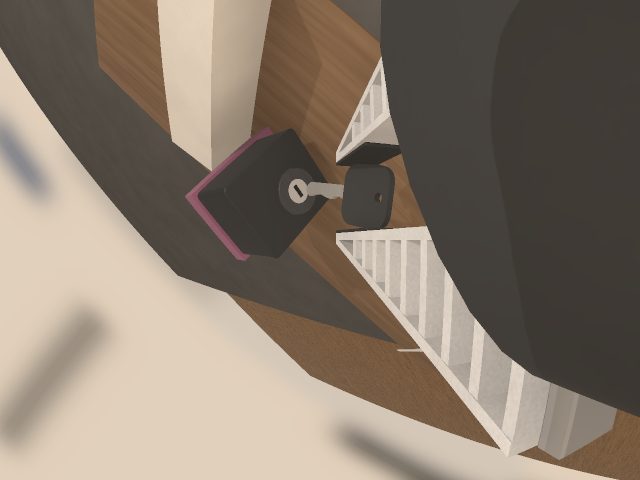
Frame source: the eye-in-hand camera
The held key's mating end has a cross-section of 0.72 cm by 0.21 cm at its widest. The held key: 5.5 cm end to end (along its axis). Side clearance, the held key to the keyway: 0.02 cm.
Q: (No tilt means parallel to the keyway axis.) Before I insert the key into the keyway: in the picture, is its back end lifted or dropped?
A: Dropped
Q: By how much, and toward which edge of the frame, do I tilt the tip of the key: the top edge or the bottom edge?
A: 7.8° toward the bottom edge
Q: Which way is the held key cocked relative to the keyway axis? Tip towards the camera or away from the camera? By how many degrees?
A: away, 4.6°
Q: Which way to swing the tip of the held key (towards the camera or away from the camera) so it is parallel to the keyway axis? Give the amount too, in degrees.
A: towards, 4.6°
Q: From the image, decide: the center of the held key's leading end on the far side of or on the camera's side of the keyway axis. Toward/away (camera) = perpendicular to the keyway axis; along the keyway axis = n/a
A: camera's side
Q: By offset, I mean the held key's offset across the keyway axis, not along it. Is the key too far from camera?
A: No
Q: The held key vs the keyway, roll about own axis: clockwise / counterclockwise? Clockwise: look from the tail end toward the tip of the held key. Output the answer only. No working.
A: clockwise
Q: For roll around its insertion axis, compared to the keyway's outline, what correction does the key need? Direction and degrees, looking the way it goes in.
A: Counterclockwise 43.7°
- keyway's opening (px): (298, 191)
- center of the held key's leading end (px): (308, 188)
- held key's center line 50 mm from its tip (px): (381, 198)
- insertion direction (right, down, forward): [-0.66, -0.03, 0.75]
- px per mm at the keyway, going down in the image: 1.9
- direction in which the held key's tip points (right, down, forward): [-0.61, -0.18, 0.77]
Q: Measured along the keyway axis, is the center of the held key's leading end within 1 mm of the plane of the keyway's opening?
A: no
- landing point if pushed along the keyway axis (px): (292, 190)
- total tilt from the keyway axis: 9.1°
